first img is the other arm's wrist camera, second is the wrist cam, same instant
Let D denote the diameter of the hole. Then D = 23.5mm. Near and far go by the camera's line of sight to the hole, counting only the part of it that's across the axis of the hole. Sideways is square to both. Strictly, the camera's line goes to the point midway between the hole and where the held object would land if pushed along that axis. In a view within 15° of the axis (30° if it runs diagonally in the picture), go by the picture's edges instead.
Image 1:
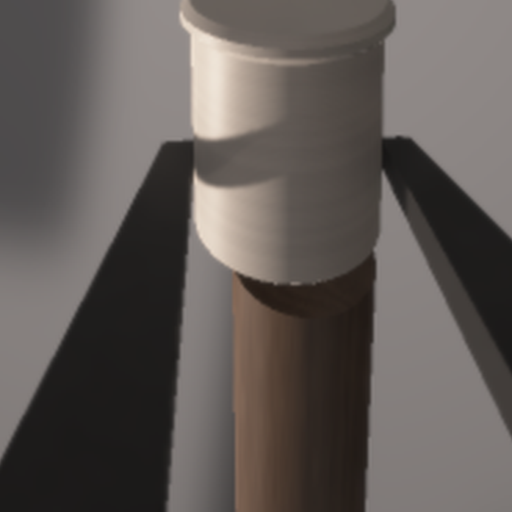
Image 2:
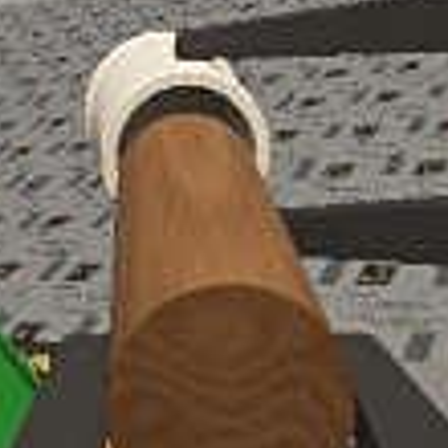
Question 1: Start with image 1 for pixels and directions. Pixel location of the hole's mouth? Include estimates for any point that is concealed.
(286, 215)
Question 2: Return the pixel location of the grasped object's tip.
(303, 254)
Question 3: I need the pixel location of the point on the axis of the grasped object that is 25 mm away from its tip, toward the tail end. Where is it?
(301, 380)
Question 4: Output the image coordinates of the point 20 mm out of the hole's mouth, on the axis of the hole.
(287, 329)
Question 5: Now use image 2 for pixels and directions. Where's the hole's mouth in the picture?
(186, 155)
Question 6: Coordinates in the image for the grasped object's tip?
(188, 185)
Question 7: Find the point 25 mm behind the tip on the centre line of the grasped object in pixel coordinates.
(198, 239)
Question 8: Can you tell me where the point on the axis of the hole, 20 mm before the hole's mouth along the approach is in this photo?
(205, 191)
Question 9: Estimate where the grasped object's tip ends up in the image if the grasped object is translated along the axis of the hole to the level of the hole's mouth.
(181, 172)
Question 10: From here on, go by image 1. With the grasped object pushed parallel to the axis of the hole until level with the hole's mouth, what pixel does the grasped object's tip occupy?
(303, 211)
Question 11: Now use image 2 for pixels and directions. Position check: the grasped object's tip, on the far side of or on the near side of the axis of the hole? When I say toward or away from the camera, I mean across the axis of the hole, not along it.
far side
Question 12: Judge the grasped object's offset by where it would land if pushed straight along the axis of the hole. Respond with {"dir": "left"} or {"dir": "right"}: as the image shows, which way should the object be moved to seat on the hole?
{"dir": "right"}
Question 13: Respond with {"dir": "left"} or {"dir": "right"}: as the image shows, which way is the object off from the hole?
{"dir": "left"}
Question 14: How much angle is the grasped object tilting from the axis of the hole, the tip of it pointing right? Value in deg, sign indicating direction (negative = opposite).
+4
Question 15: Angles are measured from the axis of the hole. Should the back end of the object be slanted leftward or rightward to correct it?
It should be slanted rightward.
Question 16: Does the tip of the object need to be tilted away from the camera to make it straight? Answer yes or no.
no
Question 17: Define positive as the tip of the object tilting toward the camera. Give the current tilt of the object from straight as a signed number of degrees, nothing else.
-2
